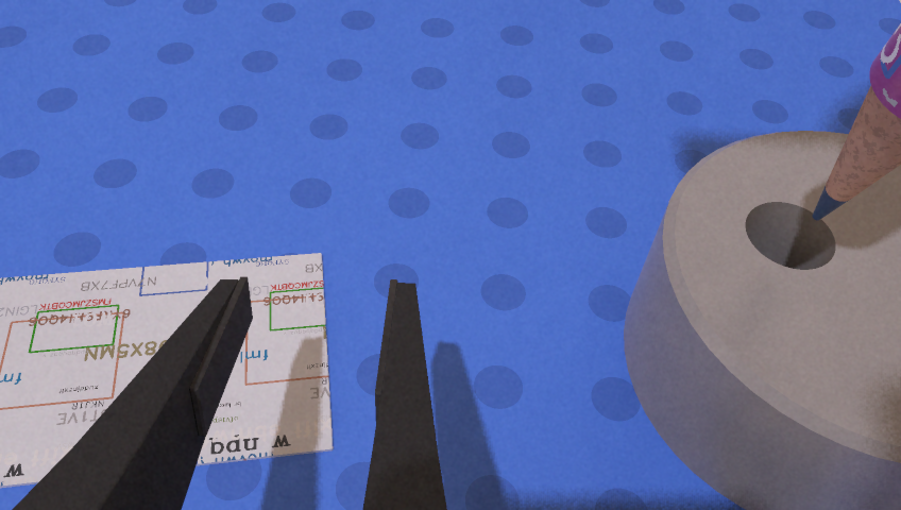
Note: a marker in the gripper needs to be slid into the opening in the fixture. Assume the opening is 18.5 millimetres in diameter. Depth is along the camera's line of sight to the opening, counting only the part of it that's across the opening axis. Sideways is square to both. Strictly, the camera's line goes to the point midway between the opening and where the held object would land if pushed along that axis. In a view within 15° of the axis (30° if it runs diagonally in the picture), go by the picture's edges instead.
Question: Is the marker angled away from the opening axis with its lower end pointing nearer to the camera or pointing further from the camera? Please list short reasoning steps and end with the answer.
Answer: Lower end at (816, 216)
20 mm back along its center line: (868, 155)
If it were straight, that would be at (865, 139)
The difference has a component of 10.8 px nearer to the camera
At about 3.59 px/mm, that's 10.8 / 3.59 = 3.0 mm
Its tail end leans asin(3.0 / 20) = 9° that way, so its lower end points further from the camera
=> further
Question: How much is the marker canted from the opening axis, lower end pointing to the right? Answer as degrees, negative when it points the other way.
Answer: -5
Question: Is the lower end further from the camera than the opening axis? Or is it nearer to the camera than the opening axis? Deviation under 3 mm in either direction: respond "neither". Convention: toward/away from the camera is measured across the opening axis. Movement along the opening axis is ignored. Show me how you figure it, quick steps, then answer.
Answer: Lower end at (816, 216), opening at (790, 234)
Gap along the axis ≈ 11.0 mm
Pushed straight in, it lands at (794, 252)
Its miss has a component of 14.2 px nearer to the camera
Scale that way ≈ 3.39 px/mm
Offset = 14.2 / 3.39 = 4.2 mm
=> nearer
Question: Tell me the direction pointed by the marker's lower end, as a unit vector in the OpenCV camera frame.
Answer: [-0.03, 0.48, 0.88]
